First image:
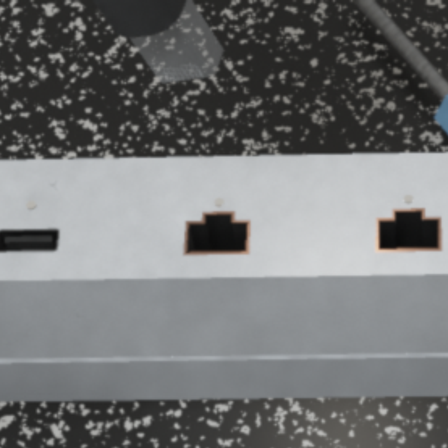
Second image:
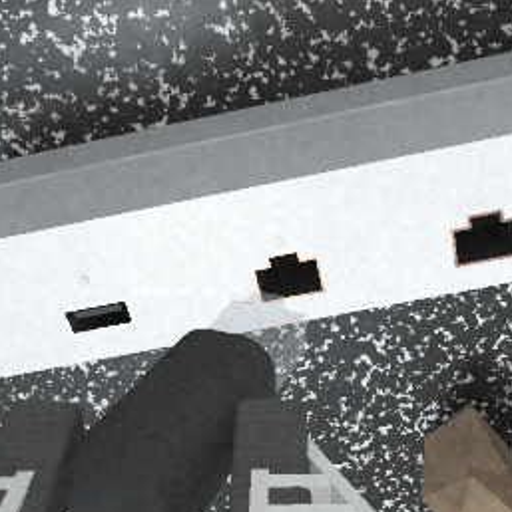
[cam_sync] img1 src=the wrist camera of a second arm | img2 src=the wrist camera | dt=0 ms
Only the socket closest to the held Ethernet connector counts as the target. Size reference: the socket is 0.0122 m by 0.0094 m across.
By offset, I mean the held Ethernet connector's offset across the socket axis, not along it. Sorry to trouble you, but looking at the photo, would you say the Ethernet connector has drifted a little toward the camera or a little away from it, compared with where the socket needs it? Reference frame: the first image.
away

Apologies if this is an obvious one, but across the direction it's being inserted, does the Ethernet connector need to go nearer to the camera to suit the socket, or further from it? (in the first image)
nearer

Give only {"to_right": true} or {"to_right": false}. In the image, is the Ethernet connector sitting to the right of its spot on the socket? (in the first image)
{"to_right": true}

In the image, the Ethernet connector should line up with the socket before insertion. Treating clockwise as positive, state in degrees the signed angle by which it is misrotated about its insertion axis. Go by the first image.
+12°

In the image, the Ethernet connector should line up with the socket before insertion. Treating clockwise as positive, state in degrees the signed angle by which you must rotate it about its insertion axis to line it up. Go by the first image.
-12°

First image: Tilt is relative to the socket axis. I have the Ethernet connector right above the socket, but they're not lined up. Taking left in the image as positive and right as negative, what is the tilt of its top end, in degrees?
19°

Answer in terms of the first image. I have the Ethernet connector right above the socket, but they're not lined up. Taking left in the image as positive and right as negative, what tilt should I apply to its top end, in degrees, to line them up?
-19°

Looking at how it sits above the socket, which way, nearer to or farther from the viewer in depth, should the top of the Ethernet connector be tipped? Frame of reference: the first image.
Toward the viewer
